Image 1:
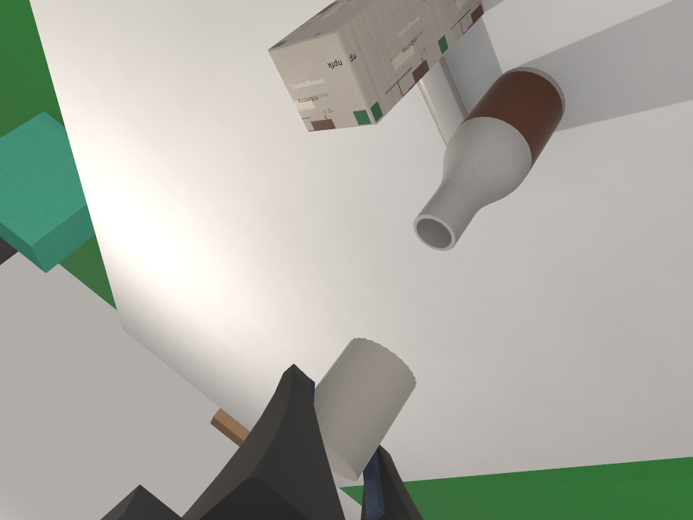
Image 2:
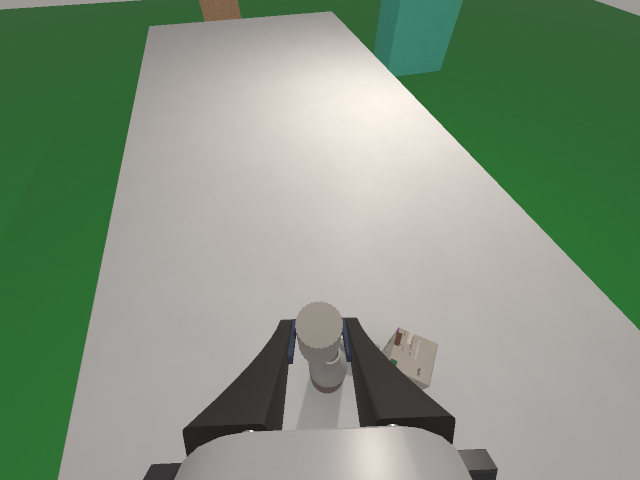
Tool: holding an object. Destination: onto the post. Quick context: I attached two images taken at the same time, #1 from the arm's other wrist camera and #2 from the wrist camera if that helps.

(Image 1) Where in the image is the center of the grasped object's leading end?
(382, 364)

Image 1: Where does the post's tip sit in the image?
(433, 233)

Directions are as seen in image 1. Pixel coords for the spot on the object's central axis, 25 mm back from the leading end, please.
(334, 433)

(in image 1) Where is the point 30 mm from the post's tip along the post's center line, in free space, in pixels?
(393, 290)

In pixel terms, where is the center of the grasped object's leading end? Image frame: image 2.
(319, 342)

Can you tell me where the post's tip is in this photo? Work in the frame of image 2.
(329, 352)

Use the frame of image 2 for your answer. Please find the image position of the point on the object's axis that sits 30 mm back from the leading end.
(319, 324)

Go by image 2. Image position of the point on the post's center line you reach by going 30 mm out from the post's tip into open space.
(330, 341)

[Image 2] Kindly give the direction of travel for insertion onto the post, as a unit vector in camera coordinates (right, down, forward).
[-0.01, 0.59, 0.81]

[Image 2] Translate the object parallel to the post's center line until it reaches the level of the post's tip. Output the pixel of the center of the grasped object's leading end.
(319, 363)

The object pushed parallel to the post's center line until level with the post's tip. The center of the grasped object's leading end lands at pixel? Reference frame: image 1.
(461, 242)

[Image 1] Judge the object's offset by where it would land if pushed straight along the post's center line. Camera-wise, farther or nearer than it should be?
Nearer

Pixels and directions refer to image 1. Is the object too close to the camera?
Yes.

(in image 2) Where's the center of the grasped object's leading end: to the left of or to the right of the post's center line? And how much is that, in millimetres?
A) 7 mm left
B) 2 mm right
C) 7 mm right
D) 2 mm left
A
